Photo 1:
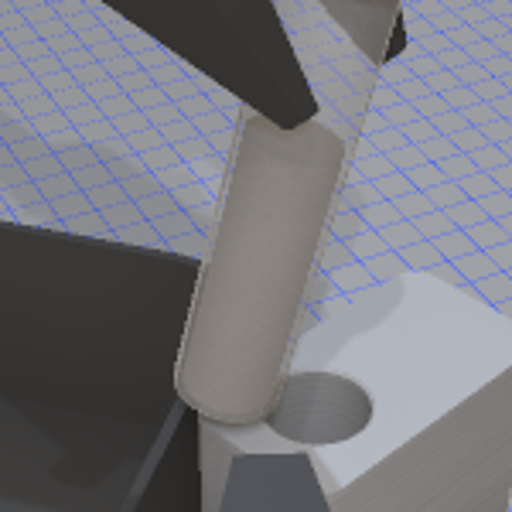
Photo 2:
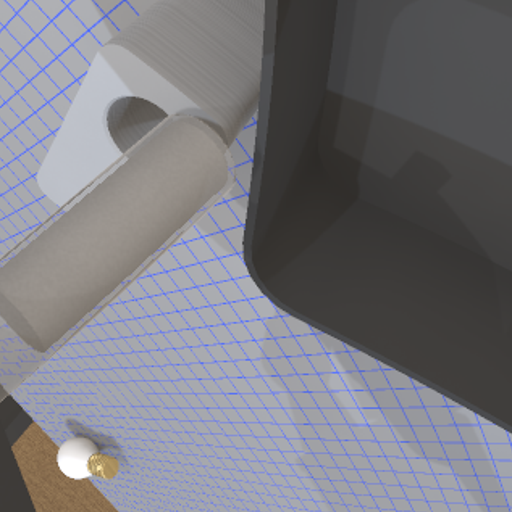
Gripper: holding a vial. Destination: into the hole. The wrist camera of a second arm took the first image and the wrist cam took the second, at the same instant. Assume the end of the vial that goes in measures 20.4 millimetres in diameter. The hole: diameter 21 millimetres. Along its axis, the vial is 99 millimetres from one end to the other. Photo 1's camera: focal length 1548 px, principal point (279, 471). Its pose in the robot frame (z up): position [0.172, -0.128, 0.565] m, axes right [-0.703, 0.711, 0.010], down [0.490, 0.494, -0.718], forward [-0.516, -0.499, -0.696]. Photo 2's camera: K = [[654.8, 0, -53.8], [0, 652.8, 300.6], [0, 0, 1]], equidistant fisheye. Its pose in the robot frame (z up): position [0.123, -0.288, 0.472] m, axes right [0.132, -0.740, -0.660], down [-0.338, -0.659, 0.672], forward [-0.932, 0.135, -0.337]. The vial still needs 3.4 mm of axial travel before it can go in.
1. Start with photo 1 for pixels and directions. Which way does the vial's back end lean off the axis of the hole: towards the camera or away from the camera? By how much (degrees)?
Away, 3 degrees

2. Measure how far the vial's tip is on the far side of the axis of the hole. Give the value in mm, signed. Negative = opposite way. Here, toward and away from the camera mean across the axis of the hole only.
-0.2

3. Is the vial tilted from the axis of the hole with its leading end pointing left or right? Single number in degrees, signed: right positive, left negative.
-13

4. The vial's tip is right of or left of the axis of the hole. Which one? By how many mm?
Left, 17.4 mm
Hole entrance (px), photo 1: (316, 404)
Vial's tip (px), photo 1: (225, 391)
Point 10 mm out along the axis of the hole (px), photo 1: (318, 364)
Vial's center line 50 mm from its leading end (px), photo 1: (288, 163)
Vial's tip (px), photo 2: (201, 151)
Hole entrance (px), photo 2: (143, 137)
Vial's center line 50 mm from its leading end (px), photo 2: (31, 302)
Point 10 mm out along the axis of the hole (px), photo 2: (120, 161)
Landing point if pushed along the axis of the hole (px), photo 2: (207, 142)
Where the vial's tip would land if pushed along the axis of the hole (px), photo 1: (225, 404)

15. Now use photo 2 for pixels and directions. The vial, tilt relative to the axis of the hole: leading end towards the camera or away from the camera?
Towards

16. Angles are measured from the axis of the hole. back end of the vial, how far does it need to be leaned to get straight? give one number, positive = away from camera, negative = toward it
-12°
